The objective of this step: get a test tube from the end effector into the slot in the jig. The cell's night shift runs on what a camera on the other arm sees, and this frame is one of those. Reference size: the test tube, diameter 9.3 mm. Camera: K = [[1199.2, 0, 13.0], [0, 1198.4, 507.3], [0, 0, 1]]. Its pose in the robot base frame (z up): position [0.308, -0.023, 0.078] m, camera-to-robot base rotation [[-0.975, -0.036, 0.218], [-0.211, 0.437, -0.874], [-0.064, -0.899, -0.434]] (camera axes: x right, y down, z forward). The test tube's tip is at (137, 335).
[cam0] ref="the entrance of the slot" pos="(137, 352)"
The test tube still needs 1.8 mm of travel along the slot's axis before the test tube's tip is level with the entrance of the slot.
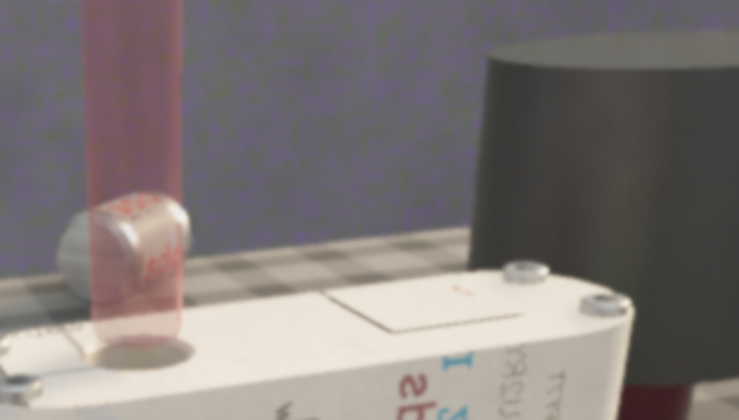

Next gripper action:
It's lined up and straight, so slide it straight in.

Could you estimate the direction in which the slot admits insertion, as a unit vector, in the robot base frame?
[0.00, 0.00, -1.00]

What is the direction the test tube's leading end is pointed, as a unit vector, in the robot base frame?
[0.00, 0.00, -1.00]
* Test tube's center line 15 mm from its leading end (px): (134, 192)
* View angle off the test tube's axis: 72.1°
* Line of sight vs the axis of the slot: 71.4°
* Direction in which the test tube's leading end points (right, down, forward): [0.06, 0.90, 0.43]
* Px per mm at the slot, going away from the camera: 3.0
